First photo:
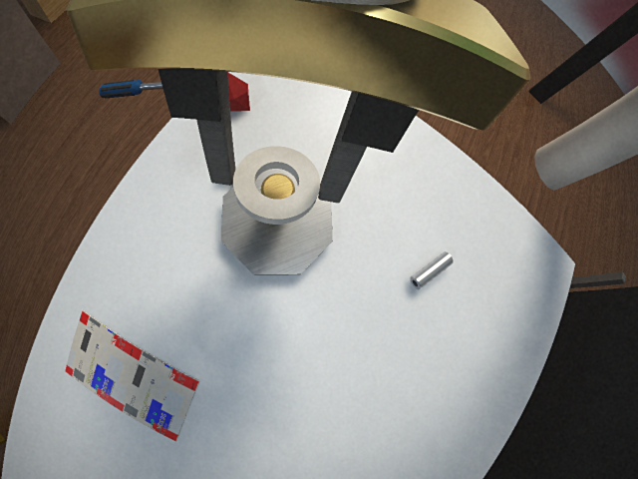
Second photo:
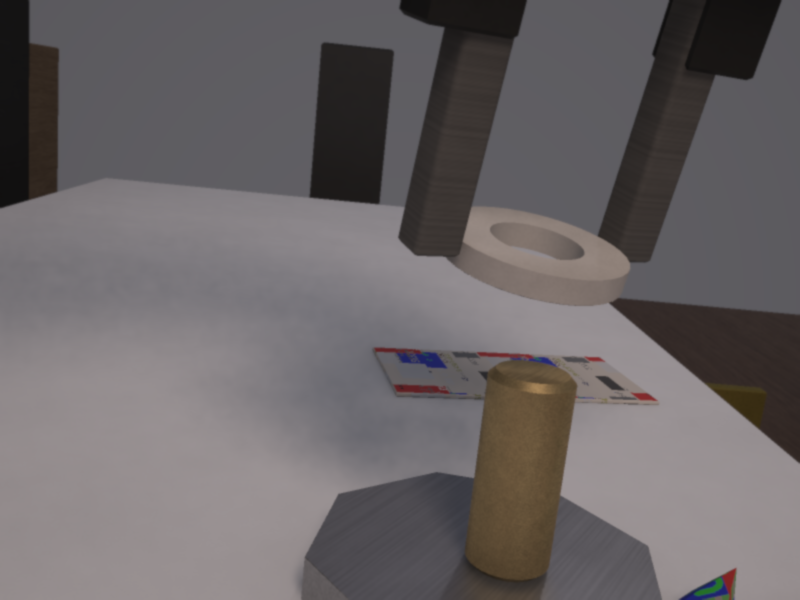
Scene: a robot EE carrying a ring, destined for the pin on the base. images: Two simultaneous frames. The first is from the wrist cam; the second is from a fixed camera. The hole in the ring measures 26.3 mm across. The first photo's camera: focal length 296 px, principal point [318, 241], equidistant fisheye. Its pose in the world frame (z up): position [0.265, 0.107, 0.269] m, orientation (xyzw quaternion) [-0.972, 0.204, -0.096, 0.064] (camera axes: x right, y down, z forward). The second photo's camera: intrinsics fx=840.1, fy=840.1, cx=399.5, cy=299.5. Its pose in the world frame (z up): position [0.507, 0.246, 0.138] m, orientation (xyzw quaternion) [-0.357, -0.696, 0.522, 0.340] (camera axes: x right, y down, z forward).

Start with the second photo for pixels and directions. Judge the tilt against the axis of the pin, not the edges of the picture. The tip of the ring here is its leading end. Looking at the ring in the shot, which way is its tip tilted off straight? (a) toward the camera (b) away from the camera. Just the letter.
b

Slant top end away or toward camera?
away

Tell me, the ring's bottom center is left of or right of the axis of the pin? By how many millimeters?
5 mm left

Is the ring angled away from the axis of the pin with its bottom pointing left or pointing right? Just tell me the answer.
Left

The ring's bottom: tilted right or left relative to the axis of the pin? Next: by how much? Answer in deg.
8 degrees left

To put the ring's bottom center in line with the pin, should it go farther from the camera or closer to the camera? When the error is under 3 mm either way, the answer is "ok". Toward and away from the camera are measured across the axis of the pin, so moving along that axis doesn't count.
Closer

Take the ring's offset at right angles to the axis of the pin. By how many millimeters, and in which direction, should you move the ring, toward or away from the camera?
7 mm toward the camera

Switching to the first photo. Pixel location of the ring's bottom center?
[276, 186]

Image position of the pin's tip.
[278, 188]

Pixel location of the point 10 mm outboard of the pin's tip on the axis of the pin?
[278, 183]

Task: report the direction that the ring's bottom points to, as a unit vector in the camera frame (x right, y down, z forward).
[-0.17, 0.37, 0.92]

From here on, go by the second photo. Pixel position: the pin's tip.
[533, 371]

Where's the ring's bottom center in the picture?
[529, 264]

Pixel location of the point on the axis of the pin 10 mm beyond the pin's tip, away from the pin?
[538, 336]

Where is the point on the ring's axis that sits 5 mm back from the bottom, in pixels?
[534, 247]

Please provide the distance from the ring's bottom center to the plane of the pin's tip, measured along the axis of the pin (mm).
28

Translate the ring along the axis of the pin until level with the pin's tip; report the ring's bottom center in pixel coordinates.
[516, 361]

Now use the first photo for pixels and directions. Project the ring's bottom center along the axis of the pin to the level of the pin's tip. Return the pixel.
[275, 199]

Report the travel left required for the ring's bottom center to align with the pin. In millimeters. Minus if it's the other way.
-1
